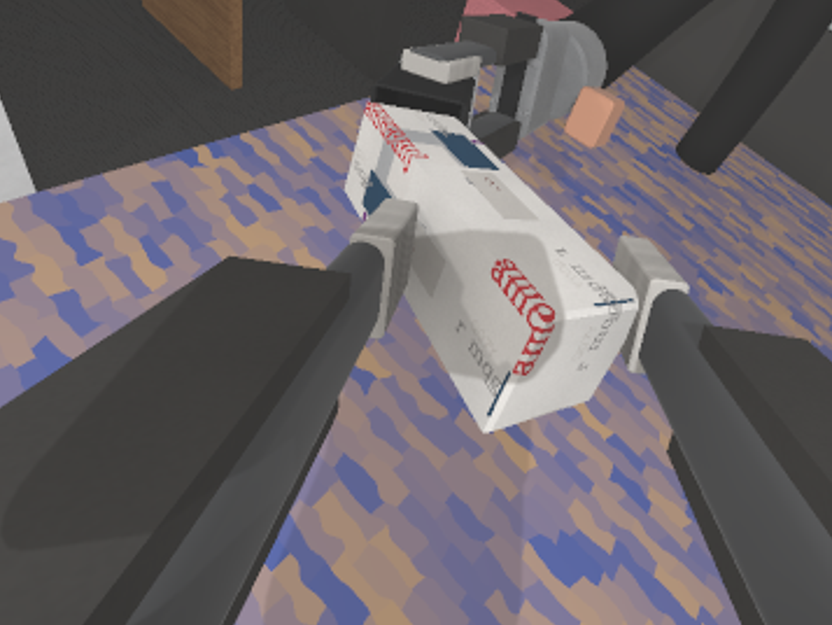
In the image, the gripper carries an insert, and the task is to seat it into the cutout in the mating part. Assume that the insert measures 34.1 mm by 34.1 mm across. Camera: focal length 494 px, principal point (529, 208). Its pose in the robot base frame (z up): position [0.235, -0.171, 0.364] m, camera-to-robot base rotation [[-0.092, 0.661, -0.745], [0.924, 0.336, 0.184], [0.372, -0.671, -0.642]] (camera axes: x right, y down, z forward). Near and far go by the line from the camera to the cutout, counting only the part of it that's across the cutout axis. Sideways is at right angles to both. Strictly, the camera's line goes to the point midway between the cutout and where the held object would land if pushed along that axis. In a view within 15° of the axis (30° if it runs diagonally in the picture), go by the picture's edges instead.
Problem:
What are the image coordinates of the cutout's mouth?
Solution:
(414, 136)
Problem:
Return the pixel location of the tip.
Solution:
(399, 151)
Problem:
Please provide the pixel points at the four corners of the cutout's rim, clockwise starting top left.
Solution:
(376, 87), (461, 106), (448, 181), (369, 165)
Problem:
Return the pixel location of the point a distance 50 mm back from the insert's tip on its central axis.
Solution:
(459, 226)
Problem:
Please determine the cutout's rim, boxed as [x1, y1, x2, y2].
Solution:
[369, 87, 461, 181]
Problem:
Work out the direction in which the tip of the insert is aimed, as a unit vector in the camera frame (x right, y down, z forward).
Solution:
[-0.54, -0.54, 0.65]
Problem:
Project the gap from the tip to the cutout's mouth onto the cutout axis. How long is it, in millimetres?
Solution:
Can't tell exactly at this size: probably 17 to 39 mm. A closer look would help.
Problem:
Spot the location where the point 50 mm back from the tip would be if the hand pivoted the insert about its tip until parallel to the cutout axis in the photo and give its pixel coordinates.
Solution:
(359, 214)
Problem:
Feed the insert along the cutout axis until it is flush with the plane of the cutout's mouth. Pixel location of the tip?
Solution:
(413, 128)
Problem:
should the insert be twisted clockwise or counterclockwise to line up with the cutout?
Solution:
counterclockwise
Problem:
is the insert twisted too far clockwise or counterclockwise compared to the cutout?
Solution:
clockwise
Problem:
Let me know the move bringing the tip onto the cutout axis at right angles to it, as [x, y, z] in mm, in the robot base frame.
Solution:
[0.9, 1.2, -3.2]
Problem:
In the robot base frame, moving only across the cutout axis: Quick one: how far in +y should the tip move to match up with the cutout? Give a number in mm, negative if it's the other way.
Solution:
1.2
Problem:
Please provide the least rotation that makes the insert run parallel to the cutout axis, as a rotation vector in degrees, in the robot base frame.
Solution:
[9, 3, -32]
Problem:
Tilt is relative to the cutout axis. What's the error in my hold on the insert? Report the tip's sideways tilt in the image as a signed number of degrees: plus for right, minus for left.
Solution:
-32°
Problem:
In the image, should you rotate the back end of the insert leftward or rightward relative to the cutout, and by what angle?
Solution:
Leftward, 32°
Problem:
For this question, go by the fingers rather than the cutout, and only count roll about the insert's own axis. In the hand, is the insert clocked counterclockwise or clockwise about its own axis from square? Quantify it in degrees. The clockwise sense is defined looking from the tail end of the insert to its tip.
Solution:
clockwise, 13°
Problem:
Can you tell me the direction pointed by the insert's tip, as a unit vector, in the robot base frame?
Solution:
[-0.79, -0.55, -0.26]
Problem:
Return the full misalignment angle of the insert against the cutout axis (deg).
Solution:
34°
